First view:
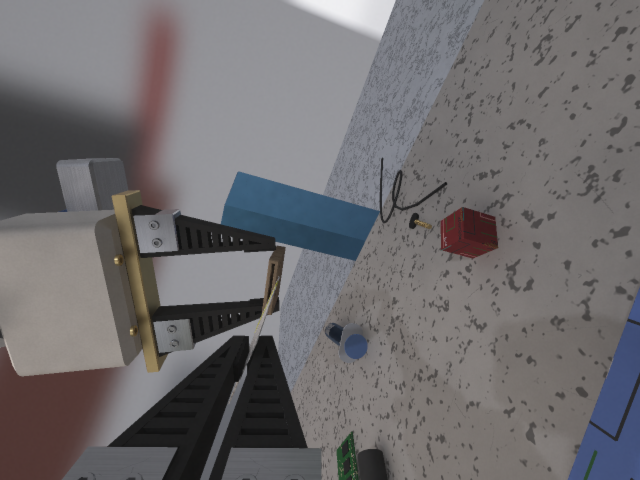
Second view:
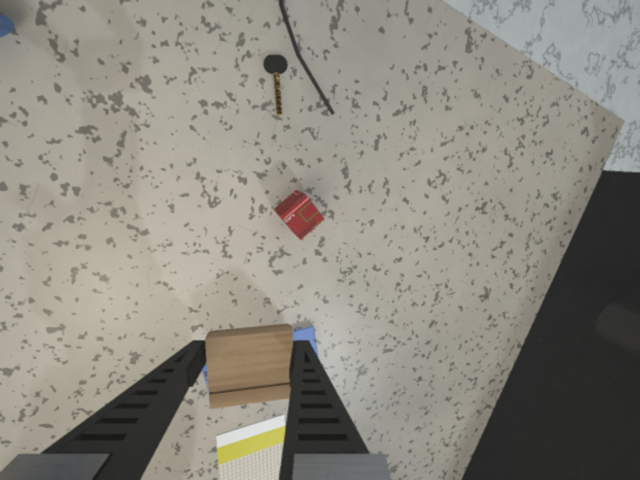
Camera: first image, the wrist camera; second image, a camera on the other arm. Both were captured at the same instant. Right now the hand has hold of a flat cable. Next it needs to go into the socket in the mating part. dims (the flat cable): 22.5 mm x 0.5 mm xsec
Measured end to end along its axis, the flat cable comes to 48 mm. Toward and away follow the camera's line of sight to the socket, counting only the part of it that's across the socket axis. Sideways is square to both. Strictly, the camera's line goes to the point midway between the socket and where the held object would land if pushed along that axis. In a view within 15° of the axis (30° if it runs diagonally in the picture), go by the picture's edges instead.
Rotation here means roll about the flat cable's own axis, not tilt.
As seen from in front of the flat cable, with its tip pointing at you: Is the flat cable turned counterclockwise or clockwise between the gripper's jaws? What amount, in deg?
Counterclockwise, 24°
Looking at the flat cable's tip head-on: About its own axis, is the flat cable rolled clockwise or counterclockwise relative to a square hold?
Counterclockwise
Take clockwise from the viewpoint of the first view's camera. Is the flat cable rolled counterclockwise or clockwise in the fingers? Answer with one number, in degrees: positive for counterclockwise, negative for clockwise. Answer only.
-24
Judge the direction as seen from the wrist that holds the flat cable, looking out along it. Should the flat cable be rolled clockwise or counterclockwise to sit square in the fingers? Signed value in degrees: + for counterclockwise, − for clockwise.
24
